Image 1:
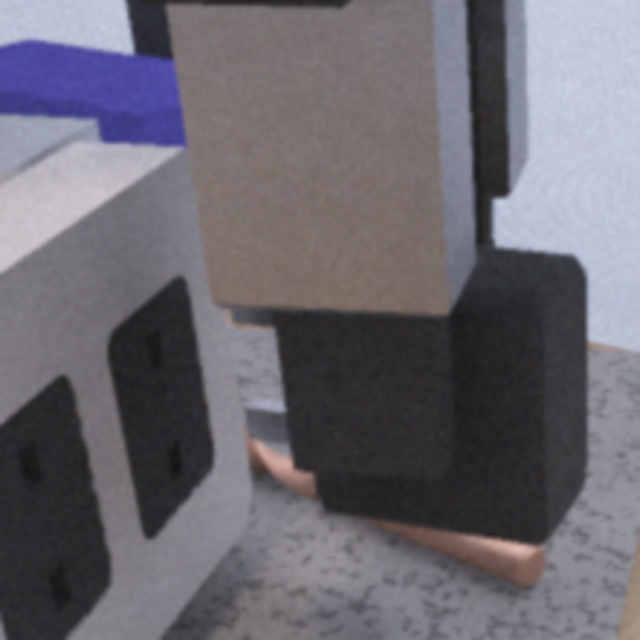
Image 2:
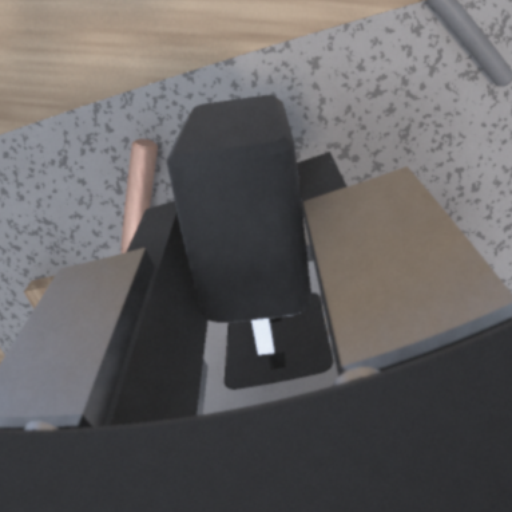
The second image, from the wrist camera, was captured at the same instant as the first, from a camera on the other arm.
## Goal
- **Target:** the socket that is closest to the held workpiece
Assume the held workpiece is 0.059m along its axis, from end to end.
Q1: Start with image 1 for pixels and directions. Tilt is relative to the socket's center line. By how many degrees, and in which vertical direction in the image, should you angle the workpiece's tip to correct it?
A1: 3° down
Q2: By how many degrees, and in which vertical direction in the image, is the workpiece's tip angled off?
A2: 3° up
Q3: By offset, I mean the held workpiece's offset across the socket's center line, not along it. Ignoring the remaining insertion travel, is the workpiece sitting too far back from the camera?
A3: No.
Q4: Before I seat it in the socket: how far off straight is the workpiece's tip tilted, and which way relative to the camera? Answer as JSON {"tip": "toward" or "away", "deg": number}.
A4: {"tip": "away", "deg": 6}
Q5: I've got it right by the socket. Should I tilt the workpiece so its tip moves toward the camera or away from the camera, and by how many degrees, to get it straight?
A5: Tip toward the camera, 6°
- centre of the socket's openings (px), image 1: (165, 407)
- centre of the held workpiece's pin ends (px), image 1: (242, 360)
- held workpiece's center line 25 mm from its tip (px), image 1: (374, 378)
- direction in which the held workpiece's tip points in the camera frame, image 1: [-0.95, -0.17, 0.26]
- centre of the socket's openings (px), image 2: (275, 337)
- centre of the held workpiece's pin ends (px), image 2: (265, 320)
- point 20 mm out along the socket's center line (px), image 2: (260, 289)
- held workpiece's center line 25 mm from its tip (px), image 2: (252, 247)
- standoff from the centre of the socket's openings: 16.2 mm
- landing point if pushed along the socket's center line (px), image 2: (278, 359)
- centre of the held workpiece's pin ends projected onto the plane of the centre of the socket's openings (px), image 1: (155, 353)
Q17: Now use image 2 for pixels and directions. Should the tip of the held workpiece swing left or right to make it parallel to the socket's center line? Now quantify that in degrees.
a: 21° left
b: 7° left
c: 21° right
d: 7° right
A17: d
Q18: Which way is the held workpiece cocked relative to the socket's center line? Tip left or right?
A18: left
